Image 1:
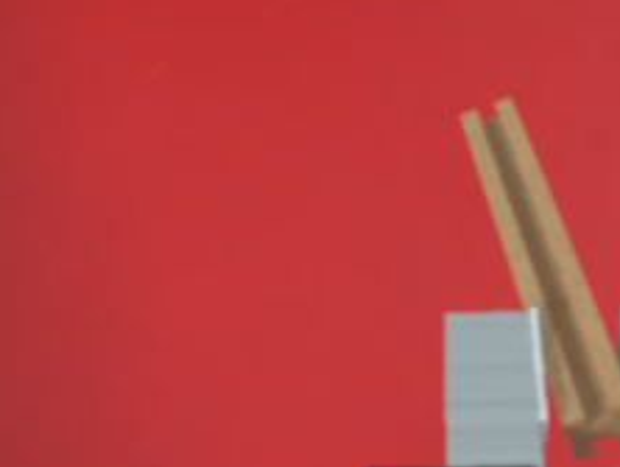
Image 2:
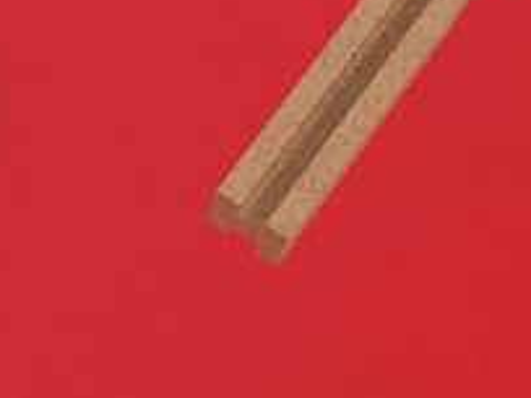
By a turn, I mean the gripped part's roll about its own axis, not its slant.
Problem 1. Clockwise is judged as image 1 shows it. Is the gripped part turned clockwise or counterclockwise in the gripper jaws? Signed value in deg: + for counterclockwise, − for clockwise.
16
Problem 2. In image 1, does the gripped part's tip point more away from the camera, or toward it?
Away
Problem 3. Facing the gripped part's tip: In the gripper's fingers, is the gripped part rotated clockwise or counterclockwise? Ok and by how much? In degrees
Clockwise, 16°
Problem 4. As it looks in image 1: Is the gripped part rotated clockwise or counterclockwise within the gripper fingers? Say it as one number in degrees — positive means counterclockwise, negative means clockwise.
16
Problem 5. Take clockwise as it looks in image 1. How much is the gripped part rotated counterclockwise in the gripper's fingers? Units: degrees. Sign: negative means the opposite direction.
16
